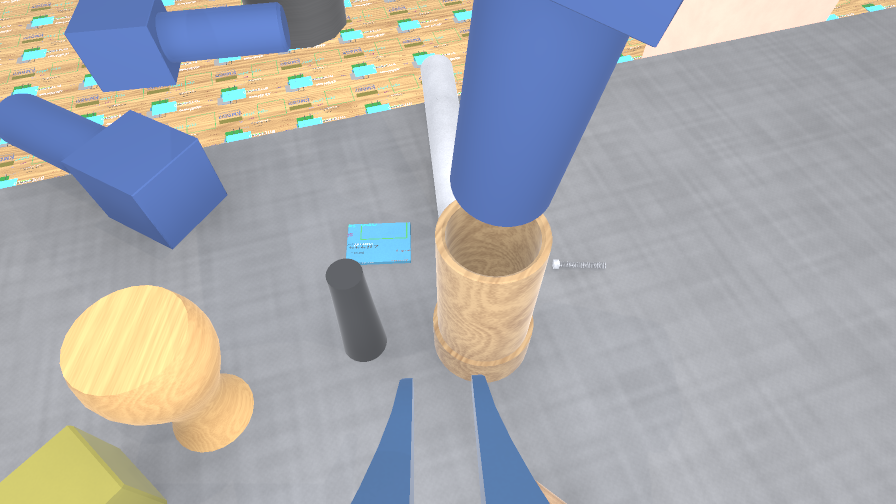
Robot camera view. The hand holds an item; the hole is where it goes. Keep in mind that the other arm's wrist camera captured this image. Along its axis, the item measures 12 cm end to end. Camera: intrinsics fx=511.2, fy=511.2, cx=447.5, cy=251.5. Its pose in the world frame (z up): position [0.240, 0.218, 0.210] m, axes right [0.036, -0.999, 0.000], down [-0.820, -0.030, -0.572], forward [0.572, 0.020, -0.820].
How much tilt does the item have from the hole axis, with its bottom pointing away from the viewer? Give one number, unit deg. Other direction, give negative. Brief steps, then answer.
Bottom at (501, 185)
50 mm back along its center line: (542, 45)
If it were straight, that would be at (521, 21)
The difference has a component of 18.7 px toward the viewer
At about 2.8 px/mm, that's 18.7 / 2.8 = 6.7 mm
Its back end leans asin(6.7 / 50) = 8° that way, so its bottom points away from the viewer
Answer: 8
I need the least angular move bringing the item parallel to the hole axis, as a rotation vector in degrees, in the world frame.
[-5, 8, 0]
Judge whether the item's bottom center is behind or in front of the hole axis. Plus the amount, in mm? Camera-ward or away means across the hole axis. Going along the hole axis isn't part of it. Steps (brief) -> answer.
Bottom at (501, 185), hole at (493, 233)
Gap along the axis ≈ 22.5 mm
Pushed straight in, it lands at (495, 232)
Its miss has a component of 1.1 px away from the viewer
Scale that way ≈ 2.45 px/mm
Offset = 1.1 / 2.45 = 0.4 mm
Answer: behind, 0.4 mm
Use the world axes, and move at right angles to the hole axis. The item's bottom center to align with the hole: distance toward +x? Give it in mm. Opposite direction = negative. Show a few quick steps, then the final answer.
Move to the right ≈ -0.5 mm, along [-0.11, -0.99, 0.00]
Move away from the viewer ≈ -0.5 mm, along [0.99, -0.11, 0.00]
x: -0.5 × -0.11 + -0.5 × 0.99 = -0.4 mm
Answer: -0.4
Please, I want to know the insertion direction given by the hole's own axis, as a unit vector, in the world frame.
[0.00, 0.00, -1.00]
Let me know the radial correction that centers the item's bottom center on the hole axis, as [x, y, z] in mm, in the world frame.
[-0.4, 0.5, 0.0]
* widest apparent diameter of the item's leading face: 90 px
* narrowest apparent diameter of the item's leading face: 74 px
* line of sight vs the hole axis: 37°
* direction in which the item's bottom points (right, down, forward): [-0.07, 0.44, 0.89]
